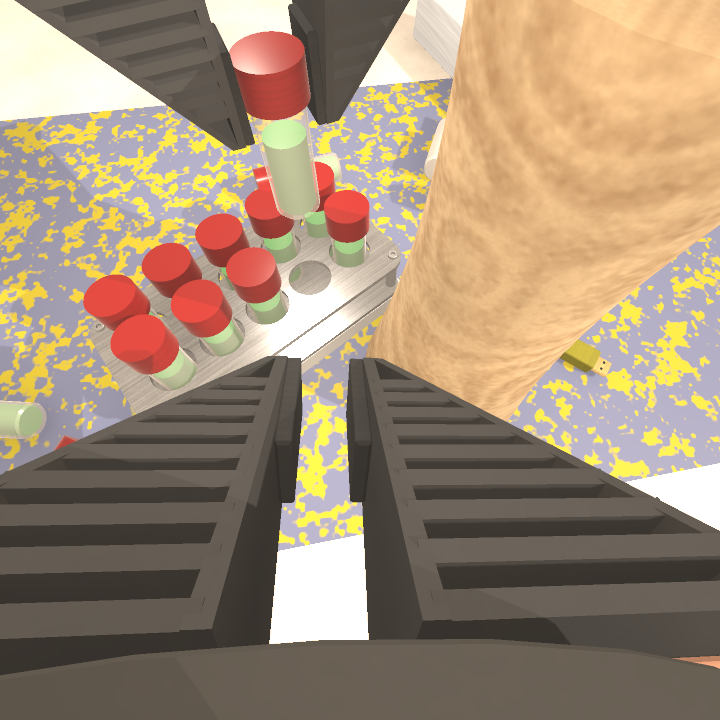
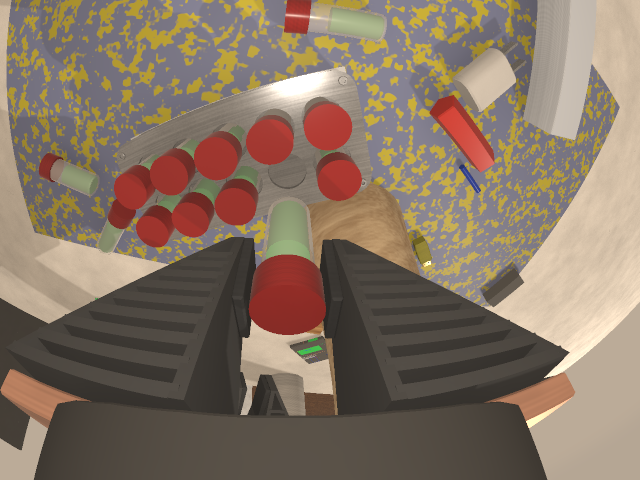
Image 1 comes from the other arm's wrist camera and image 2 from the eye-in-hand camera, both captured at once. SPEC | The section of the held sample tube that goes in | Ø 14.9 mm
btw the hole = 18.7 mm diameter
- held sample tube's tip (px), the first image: (298, 204)
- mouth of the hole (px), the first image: (310, 277)
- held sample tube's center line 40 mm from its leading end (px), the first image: (271, 77)
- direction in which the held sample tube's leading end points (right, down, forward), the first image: [0.02, 0.42, 0.91]
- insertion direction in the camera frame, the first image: [0.02, 0.42, 0.91]
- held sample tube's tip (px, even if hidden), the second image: (288, 214)
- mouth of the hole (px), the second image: (287, 171)
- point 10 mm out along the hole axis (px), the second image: (286, 179)
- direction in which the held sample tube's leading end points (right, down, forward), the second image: [-0.06, -0.57, 0.82]
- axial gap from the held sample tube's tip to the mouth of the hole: 40.3 mm
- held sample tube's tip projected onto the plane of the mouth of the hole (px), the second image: (290, 173)
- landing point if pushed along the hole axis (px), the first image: (313, 277)
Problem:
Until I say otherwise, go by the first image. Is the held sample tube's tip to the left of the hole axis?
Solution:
no
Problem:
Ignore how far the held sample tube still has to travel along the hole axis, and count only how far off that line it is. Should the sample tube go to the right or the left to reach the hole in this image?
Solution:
The left
